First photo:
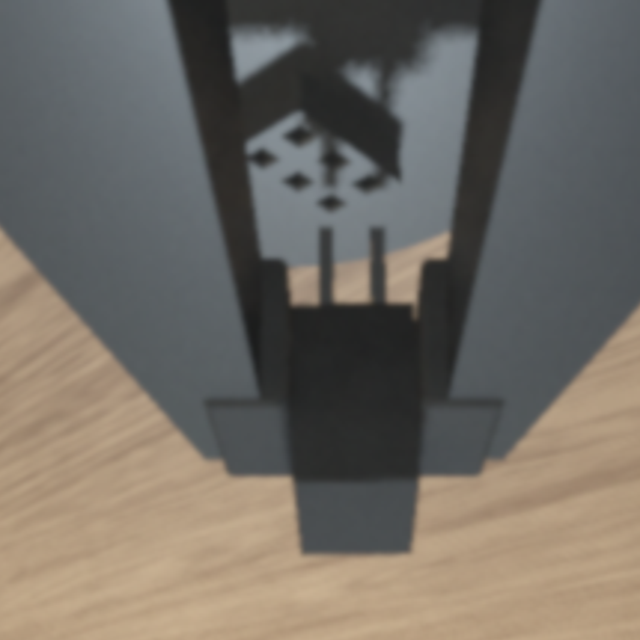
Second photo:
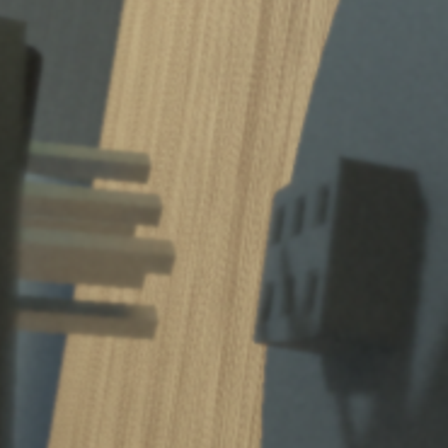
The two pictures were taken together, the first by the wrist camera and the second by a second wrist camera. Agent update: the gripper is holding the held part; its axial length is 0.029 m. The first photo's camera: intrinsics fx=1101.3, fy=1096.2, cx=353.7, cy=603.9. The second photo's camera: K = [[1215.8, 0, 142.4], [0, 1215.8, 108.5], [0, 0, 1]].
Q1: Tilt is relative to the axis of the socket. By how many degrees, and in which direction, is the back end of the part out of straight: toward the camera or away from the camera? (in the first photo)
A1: 8°, toward the camera
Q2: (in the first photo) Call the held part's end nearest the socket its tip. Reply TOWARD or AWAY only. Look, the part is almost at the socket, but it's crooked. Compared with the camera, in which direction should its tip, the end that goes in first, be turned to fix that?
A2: TOWARD
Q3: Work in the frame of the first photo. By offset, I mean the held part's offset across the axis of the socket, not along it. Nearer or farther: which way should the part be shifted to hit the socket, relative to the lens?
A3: Nearer
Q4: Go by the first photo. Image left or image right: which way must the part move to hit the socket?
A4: Image left
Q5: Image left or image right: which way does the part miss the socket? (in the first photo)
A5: Image right
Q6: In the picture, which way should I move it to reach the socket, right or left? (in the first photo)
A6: left
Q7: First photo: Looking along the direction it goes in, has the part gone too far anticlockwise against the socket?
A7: No
